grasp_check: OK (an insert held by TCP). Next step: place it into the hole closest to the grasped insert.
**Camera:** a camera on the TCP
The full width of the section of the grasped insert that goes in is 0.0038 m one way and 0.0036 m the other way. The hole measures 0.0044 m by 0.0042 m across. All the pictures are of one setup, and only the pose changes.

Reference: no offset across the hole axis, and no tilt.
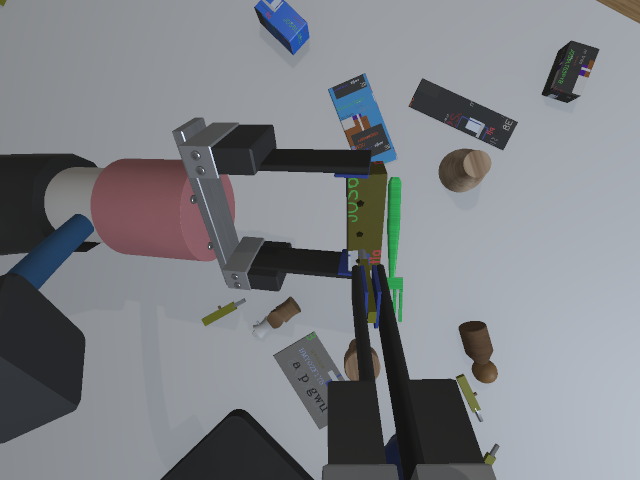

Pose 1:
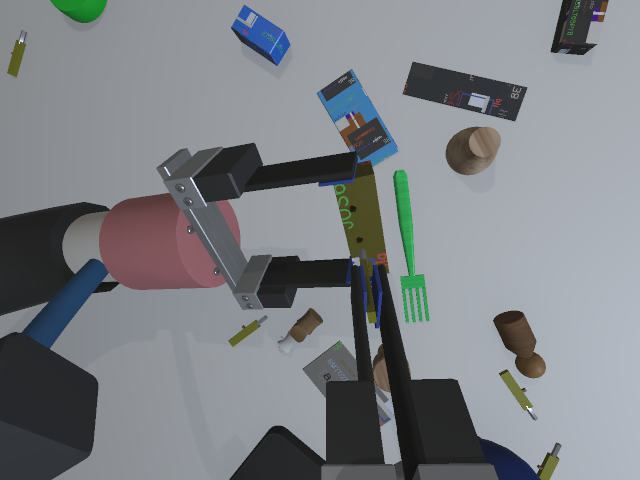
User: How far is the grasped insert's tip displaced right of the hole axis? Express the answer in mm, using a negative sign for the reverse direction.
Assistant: 0.6
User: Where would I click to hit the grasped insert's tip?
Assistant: (361, 251)
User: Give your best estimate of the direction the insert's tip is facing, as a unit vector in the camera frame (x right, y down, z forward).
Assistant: [0.01, -0.61, 0.79]
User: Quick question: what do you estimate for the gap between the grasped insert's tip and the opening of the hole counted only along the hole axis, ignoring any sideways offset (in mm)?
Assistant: 5.7 mm

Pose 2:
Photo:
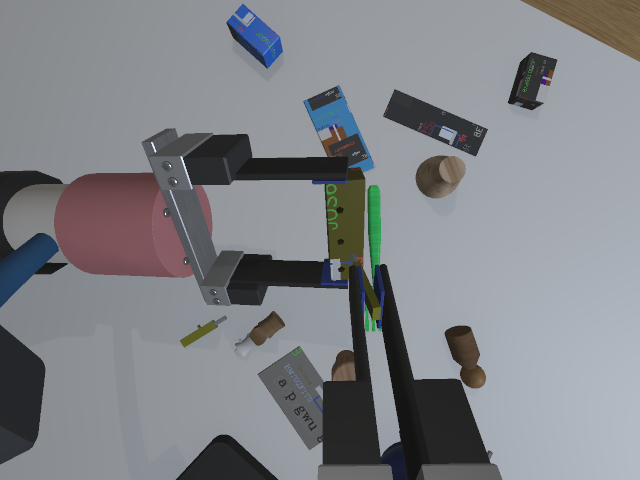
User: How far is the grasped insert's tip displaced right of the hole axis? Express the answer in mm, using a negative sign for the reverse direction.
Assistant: 4.3
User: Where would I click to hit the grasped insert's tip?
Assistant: (351, 255)
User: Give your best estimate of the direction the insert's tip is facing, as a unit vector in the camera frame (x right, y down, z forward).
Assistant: [-0.15, -0.51, 0.84]
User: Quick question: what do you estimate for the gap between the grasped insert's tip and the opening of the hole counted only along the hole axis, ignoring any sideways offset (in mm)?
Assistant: 10.5 mm

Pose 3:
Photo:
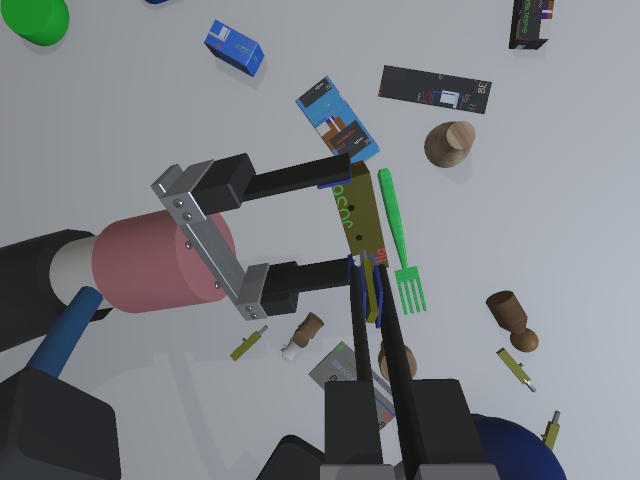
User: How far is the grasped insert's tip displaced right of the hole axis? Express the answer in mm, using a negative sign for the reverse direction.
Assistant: -0.8
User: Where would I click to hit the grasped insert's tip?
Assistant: (362, 251)
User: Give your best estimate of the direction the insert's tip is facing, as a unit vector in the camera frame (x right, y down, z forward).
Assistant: [0.01, -0.61, 0.79]
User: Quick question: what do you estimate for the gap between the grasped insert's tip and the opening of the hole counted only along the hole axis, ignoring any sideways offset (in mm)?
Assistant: 10.5 mm

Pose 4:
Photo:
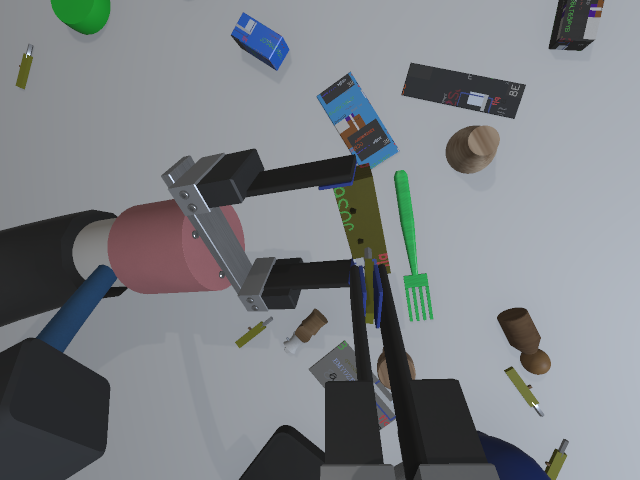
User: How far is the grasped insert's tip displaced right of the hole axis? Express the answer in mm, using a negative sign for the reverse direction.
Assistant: 3.4
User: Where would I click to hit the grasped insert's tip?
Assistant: (367, 249)
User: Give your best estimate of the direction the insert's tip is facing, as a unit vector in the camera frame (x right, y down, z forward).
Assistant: [0.10, -0.64, 0.76]
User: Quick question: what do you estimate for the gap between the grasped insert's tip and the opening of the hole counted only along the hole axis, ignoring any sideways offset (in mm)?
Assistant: 7.7 mm

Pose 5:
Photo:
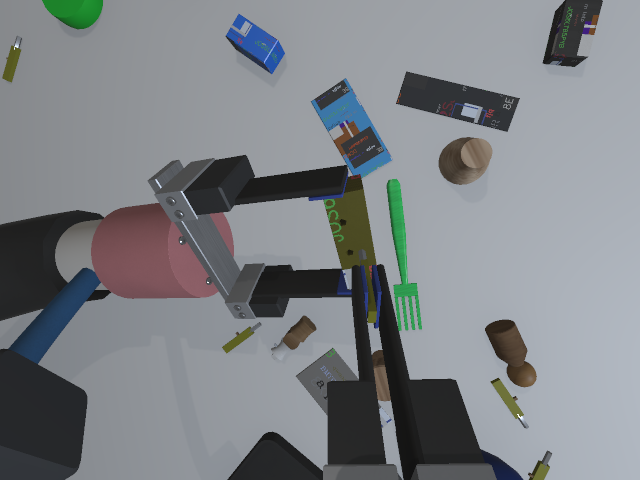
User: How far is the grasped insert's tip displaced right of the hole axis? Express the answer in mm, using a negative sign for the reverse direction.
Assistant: 6.4
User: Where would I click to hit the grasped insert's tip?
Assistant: (361, 251)
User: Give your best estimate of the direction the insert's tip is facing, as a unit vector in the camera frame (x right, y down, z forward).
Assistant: [0.01, -0.60, 0.80]
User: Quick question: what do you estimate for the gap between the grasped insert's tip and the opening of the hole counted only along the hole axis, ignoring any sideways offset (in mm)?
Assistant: 2.4 mm
